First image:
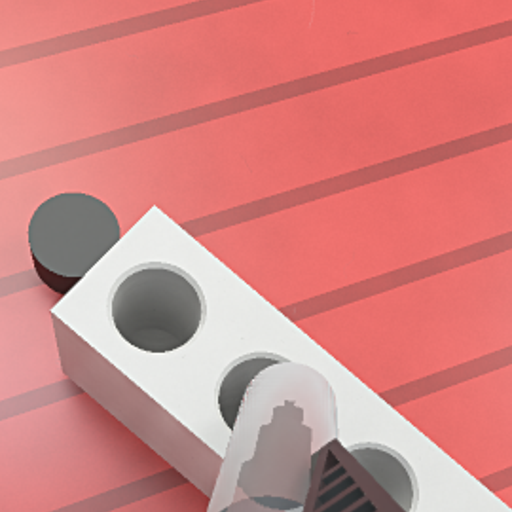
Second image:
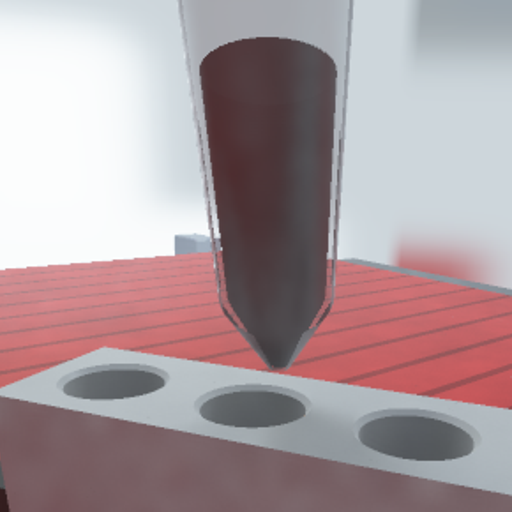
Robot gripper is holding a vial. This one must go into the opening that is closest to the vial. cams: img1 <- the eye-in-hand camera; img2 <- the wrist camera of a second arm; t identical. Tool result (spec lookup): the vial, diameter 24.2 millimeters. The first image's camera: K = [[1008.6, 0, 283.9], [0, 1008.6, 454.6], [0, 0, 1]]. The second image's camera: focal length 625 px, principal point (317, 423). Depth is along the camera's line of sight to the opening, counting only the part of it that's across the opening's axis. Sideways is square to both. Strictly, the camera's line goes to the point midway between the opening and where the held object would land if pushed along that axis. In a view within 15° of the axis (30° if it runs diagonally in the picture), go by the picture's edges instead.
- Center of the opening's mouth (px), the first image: (263, 399)
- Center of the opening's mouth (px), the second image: (253, 404)
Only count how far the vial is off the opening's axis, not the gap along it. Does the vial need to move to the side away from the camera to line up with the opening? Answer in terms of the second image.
No
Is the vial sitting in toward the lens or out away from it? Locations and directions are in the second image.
out
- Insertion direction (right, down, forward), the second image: [-0.03, 0.92, 0.40]
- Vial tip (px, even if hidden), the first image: (292, 388)
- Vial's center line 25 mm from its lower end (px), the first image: (289, 412)
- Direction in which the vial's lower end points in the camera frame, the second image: [-0.03, 0.57, 0.82]
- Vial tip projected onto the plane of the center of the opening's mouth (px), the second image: (278, 400)
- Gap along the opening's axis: 9.8 mm
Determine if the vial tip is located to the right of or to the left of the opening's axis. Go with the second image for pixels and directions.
Right
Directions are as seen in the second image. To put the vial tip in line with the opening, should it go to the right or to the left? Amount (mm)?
Left, 6.2 mm
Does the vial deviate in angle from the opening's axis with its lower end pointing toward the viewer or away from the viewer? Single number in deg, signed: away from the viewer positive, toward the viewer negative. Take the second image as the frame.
+31
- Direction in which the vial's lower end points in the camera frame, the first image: [0.04, -0.30, 0.95]
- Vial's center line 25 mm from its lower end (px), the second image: (276, 282)
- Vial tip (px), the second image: (279, 362)
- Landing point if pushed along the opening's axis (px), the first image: (286, 398)
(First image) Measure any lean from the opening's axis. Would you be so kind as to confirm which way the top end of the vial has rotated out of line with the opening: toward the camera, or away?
Toward
